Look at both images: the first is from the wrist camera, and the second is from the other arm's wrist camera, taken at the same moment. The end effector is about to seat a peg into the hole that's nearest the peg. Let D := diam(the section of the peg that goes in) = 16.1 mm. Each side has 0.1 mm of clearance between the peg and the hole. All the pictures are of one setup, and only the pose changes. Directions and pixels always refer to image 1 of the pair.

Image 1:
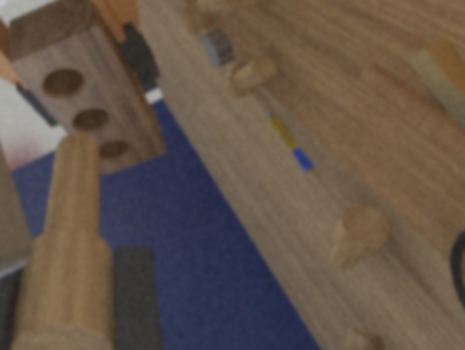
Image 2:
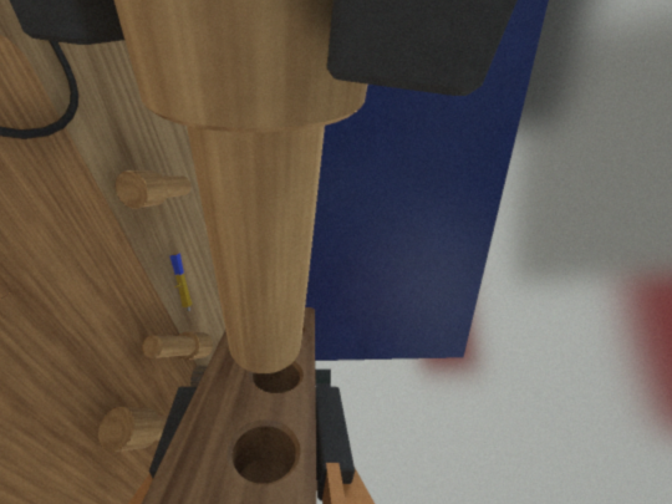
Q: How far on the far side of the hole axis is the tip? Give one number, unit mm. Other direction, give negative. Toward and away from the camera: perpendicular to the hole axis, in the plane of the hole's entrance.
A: 4.8
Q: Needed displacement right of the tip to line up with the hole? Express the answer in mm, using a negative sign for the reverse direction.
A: -1.7
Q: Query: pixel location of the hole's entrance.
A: (64, 84)

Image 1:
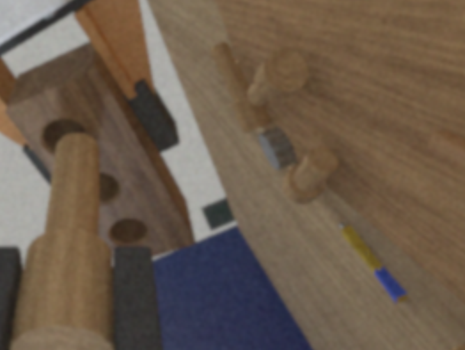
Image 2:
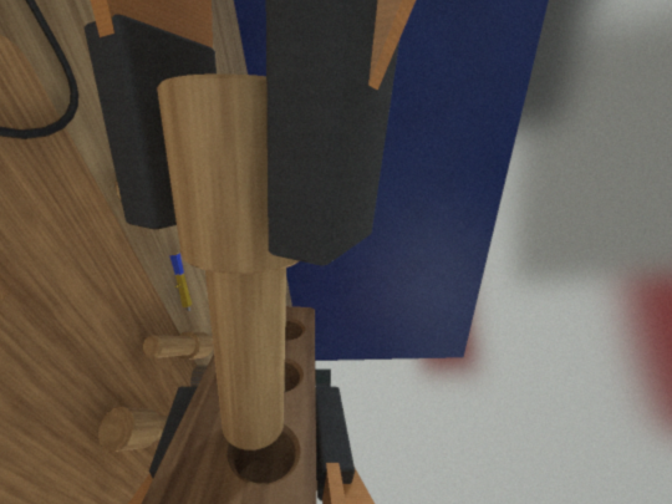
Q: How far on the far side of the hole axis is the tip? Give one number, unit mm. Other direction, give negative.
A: 1.9
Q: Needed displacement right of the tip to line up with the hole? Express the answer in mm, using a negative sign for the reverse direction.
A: -5.5
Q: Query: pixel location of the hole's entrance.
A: (64, 138)

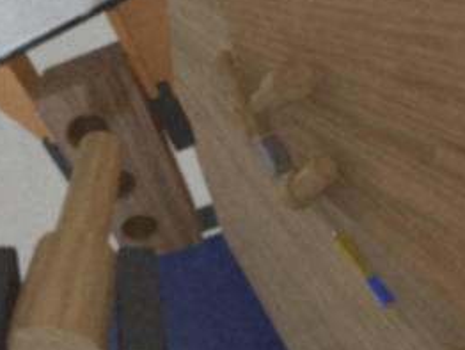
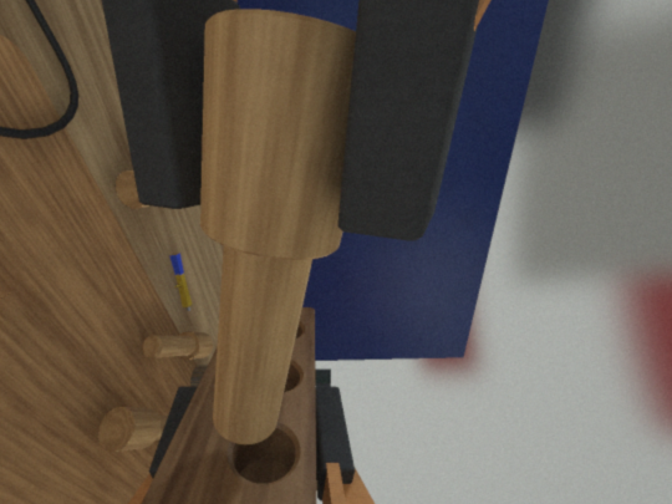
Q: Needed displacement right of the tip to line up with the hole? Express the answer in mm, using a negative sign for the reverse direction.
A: -5.5
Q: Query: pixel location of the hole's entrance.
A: (88, 133)
